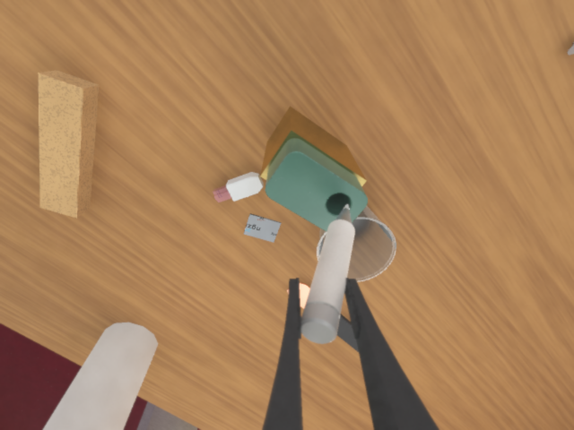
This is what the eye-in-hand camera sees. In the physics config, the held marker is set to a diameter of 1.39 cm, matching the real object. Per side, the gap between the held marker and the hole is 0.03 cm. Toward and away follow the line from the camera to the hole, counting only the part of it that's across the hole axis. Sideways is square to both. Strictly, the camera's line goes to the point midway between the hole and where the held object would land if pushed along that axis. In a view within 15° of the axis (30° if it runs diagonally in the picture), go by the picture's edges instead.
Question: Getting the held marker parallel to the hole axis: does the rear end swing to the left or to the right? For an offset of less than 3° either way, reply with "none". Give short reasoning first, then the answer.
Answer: Leading end at [347, 205]
50 mm back along its center line: [333, 261]
If it were straight, that would be at [366, 256]
The difference has a component of 32.2 px to the left
At about 2.24 px/mm, that's 32.2 / 2.24 = 14.4 mm
Its rear end leans asin(14.4 / 50) = 17° that way, so its leading end points to the right
=> right

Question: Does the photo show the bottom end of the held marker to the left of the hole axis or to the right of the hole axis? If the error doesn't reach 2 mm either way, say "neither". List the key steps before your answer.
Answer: Leading end at [347, 205], hole at [338, 204]
Gap along the axis ≈ 1.1 mm
Pushed straight in, it lands at [347, 204]
Its miss has a component of 8.1 px to the right
Scale that way ≈ 1.73 px/mm
Offset = 8.1 / 1.73 = 4.7 mm
=> right
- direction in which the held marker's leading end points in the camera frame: [0.27, -0.54, 0.79]
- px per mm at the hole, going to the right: 1.7
